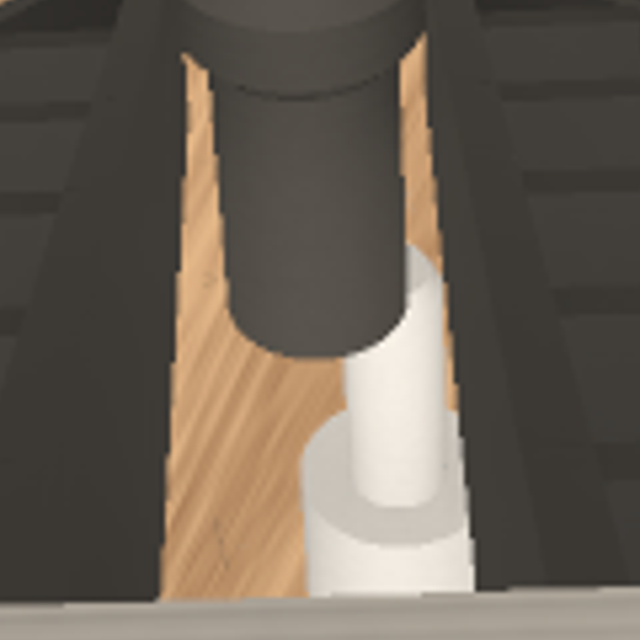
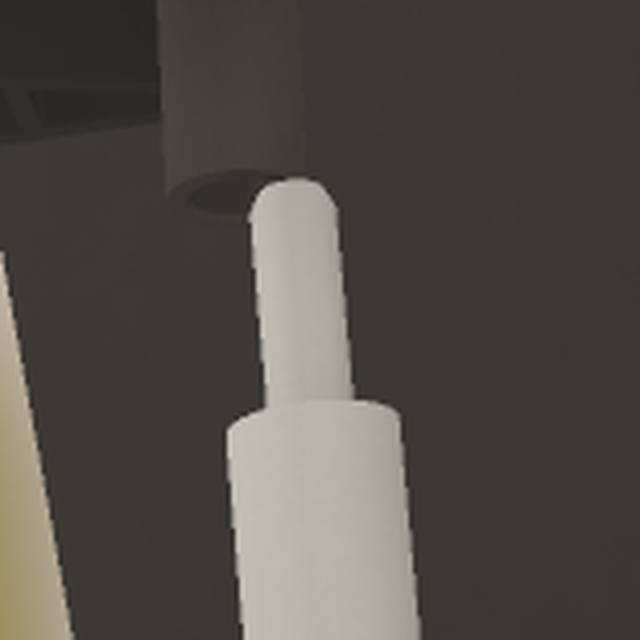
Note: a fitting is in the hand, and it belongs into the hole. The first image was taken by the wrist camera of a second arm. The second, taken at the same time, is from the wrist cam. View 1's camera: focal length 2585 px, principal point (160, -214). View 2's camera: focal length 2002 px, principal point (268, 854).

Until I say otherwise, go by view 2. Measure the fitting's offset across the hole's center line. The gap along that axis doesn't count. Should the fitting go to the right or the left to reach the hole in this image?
The left
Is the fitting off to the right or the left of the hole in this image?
The right
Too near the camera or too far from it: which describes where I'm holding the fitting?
Too near the camera.
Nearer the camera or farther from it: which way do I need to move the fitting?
Farther from it.
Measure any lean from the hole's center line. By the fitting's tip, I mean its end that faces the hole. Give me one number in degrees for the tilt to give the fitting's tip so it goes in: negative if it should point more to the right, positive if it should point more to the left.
-2.2°
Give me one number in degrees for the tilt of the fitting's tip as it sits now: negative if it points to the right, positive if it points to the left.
+2.2°
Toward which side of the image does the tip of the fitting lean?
Left
